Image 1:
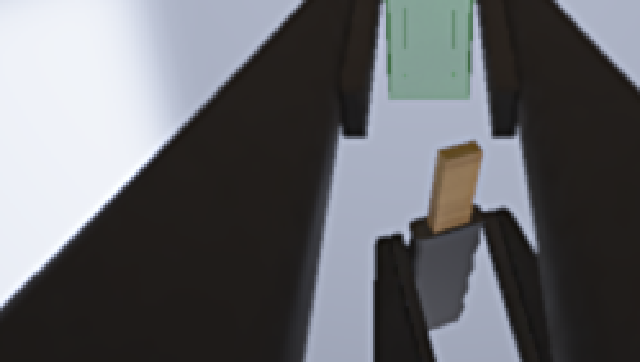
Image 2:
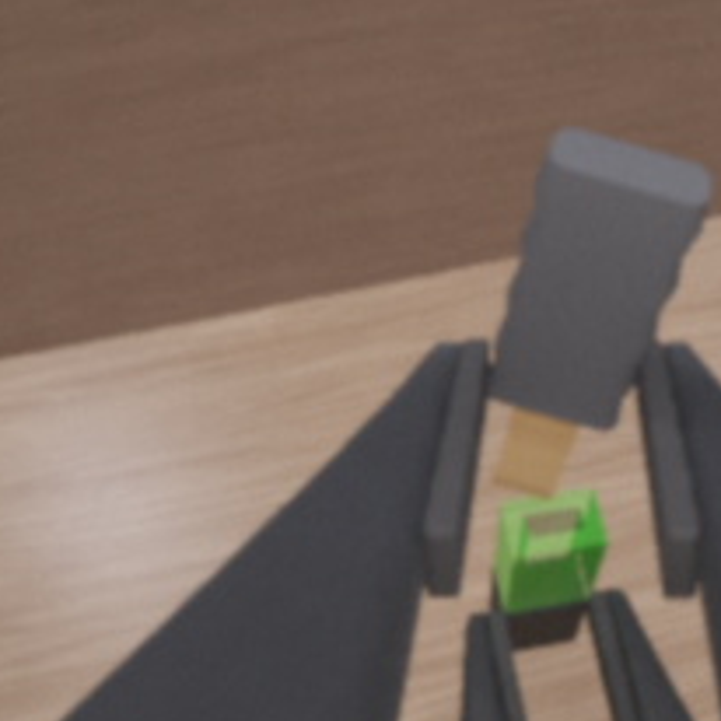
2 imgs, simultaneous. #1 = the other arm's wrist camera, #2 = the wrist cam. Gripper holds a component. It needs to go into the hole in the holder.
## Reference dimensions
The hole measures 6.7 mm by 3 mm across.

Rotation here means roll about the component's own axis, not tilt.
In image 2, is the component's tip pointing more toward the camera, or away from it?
away

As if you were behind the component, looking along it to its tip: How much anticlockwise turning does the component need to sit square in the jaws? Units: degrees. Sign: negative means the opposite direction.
12

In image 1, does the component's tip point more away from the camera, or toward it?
toward
